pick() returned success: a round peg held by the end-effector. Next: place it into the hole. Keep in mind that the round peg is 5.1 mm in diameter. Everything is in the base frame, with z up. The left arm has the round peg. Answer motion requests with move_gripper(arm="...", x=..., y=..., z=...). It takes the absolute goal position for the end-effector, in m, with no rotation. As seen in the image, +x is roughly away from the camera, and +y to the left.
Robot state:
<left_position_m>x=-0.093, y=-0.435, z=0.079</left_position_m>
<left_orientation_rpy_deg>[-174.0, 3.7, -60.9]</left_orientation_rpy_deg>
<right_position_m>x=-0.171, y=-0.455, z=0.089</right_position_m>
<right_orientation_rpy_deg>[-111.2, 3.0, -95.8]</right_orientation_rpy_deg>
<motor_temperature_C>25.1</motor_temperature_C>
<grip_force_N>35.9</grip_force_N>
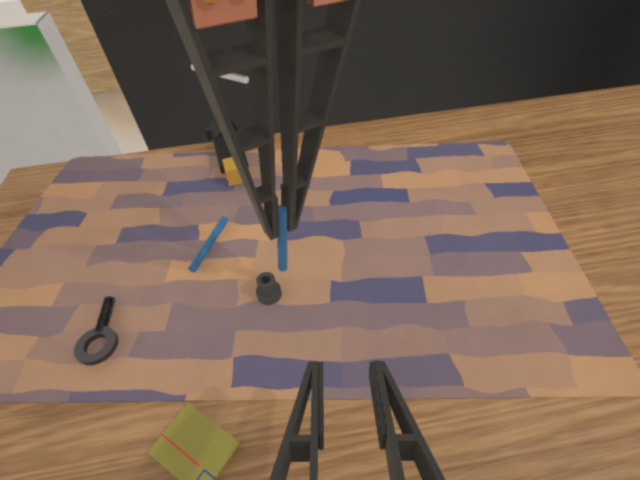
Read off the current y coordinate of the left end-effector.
-0.435
